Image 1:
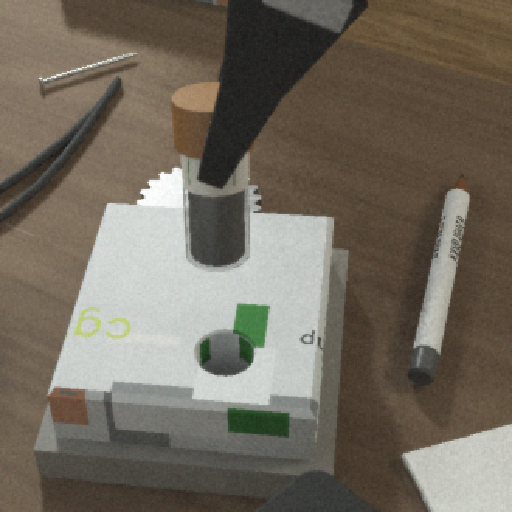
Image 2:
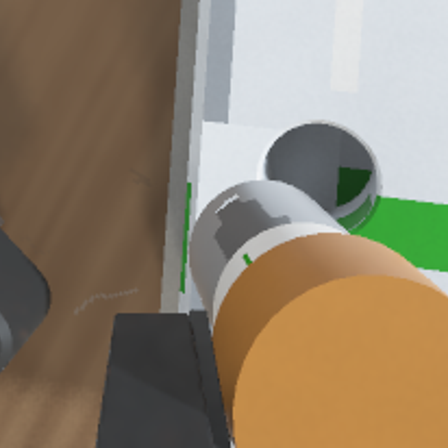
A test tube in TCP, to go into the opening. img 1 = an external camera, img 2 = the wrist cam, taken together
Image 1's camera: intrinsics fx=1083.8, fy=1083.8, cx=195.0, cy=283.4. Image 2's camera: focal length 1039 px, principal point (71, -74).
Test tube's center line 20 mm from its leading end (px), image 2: (302, 312)
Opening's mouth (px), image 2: (318, 180)
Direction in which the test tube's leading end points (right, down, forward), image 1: [0.04, 0.86, 0.51]
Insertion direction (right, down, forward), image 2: [0.25, 0.03, 0.97]
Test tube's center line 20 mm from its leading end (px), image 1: (215, 184)
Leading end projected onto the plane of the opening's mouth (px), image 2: (281, 175)
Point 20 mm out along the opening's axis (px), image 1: (223, 302)
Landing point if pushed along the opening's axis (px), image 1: (222, 367)
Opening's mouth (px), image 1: (225, 352)

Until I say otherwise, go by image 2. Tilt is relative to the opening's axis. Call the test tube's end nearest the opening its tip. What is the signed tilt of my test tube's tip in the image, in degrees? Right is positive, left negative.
-14°
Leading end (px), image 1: (218, 257)
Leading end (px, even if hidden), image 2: (261, 252)

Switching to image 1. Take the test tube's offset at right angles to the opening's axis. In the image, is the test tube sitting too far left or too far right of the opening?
Left

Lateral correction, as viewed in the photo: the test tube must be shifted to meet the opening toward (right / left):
Right
